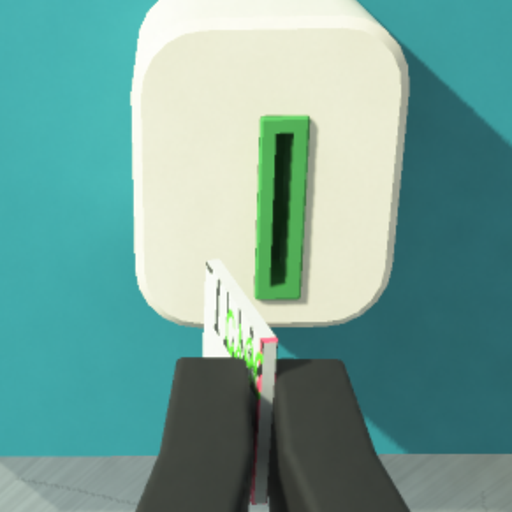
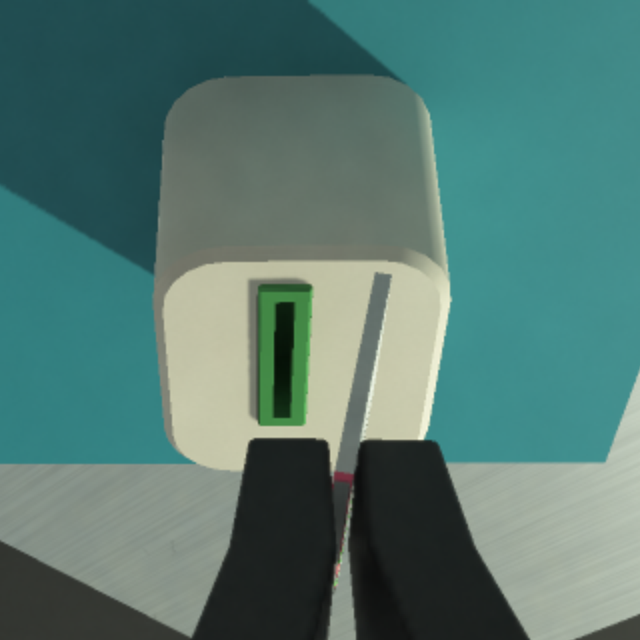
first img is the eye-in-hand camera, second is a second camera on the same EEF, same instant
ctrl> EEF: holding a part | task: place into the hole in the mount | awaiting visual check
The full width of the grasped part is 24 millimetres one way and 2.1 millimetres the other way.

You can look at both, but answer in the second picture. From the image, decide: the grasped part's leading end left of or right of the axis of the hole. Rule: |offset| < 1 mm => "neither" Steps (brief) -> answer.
Leading end at [373, 338], hole at [283, 363]
Gap along the axis ≈ 10.1 mm
Pushed straight in, it lands at [369, 283]
Its miss has a component of 89.4 px right
Scale that way ≈ 7.18 px/mm
Offset = 89.4 / 7.18 = 12.5 mm
=> right
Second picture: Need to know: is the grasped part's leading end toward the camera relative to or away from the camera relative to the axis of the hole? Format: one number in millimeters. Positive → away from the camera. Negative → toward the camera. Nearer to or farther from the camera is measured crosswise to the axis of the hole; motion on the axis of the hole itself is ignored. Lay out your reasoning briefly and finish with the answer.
The second picture: leading end at [373, 338], hole at [283, 363]
The first picture: leading end at [209, 333], hole at [281, 212]
Let g be the gap along the axis, d the offset away from the second picture's camera, and s the offset to the right in the second picture
s ≈ 12.4 mm
In the second picture it looks -2.9 mm out along the axis: 0.74 g + 0.67 d - 0.03 s = -2.9
In the first picture it looks 14.4 mm out along the axis: 0.32 g - 0.92 d - 0.22 s = 14.4
Solving: g = 10.2 mm, d = -15.1 mm
=> -15.1
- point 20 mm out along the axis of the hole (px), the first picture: [294, 257]
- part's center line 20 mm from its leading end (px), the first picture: [242, 387]
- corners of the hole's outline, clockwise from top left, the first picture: [275, 133], [294, 133], [286, 287], [269, 287]
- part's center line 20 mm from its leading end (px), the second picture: [349, 459]
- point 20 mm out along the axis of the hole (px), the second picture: [285, 472]
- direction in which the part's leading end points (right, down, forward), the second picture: [0.22, -0.82, 0.53]
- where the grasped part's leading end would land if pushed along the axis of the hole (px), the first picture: [207, 308]
